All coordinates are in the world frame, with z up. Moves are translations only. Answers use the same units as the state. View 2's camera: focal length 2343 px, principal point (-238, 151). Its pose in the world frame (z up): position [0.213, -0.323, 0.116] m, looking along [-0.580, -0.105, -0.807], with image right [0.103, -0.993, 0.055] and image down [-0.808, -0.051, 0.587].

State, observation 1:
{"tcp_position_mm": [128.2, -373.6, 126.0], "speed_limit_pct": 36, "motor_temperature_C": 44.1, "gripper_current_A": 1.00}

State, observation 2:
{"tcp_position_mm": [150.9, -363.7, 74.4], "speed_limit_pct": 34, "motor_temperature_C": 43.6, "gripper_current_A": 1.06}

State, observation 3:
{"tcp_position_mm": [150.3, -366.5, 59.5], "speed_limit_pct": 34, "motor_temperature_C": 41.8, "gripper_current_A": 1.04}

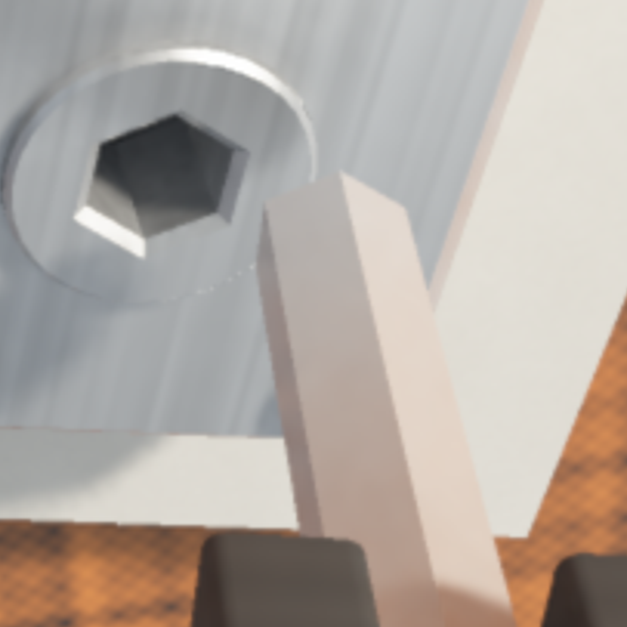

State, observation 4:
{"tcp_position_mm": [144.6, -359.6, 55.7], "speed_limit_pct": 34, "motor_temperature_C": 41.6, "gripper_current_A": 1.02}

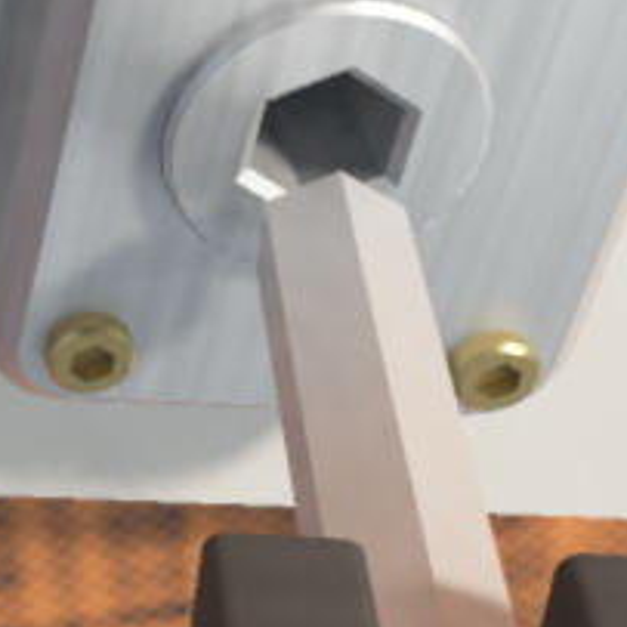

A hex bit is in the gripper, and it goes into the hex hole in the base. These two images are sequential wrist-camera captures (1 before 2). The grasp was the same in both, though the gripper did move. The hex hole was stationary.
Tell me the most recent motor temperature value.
41.6 C

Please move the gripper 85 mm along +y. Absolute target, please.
[144.6, -274.6, 55.7]

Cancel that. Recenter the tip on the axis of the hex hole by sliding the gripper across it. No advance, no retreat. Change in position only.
[3.0, -0.1, 0.0]
